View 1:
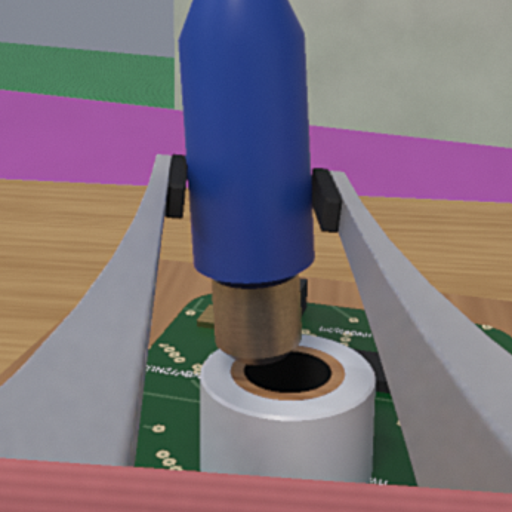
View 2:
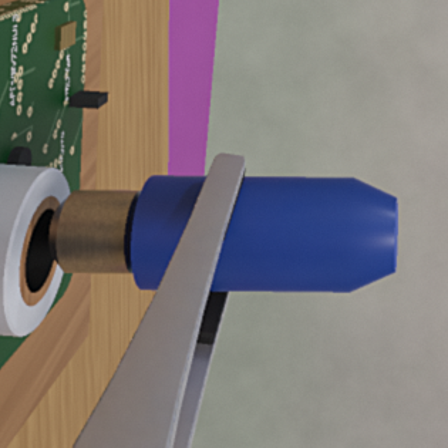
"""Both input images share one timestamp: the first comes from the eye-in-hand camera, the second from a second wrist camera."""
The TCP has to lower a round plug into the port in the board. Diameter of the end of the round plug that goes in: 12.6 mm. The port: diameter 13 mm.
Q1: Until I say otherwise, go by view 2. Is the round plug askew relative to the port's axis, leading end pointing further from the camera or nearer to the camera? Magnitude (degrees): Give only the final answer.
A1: Further, 2°
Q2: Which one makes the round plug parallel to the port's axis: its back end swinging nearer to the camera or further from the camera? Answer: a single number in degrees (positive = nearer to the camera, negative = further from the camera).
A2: -2
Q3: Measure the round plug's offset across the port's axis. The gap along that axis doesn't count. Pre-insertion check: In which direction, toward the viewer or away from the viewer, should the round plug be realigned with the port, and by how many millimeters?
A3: Away from the viewer, 2.8 mm
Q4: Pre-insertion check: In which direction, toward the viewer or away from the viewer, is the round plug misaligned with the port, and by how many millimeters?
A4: Toward the viewer, 2.8 mm
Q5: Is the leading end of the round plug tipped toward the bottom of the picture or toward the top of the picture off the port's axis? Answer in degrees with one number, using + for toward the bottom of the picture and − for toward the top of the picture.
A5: 3
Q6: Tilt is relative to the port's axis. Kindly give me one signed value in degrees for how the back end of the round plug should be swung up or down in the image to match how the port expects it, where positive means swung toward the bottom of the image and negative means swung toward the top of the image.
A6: +3°
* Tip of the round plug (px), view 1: (259, 350)
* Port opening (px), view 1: (287, 371)
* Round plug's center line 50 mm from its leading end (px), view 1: (239, 7)
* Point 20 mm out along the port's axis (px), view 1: (290, 241)
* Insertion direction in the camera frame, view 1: [-0.01, 0.98, 0.19]
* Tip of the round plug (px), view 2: (60, 230)
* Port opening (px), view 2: (42, 250)
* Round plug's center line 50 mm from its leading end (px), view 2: (376, 234)
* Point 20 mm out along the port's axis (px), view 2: (167, 258)
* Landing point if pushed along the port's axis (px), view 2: (39, 229)
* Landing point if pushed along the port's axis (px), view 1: (259, 371)
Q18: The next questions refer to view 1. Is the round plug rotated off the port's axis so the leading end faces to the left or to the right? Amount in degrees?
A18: Right, 4°
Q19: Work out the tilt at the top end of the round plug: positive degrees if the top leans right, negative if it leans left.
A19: -4°
